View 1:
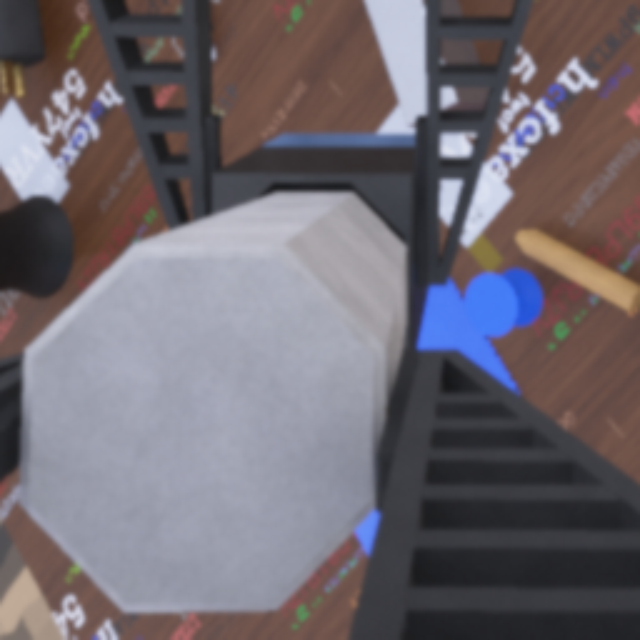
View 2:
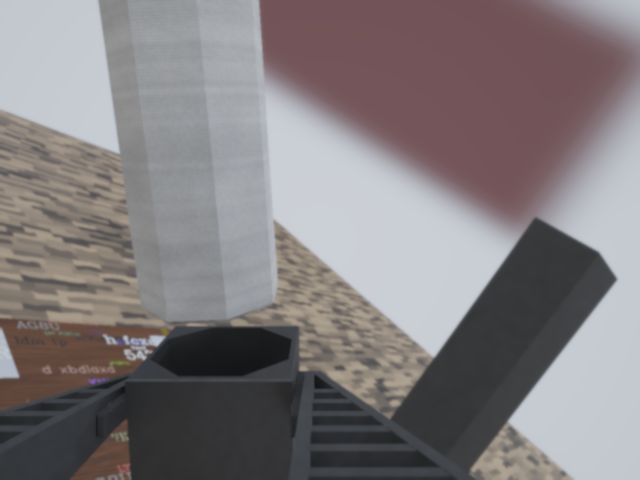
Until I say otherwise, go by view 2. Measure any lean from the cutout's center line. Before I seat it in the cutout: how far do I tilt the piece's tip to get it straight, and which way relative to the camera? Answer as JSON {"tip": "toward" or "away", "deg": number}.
{"tip": "toward", "deg": 5}

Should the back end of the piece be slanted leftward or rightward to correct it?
It should be slanted rightward.

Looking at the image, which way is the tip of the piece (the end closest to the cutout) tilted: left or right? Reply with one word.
right

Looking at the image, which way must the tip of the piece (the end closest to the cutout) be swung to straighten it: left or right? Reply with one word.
left

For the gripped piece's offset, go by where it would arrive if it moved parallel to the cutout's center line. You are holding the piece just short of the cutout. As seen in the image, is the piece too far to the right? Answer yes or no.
No
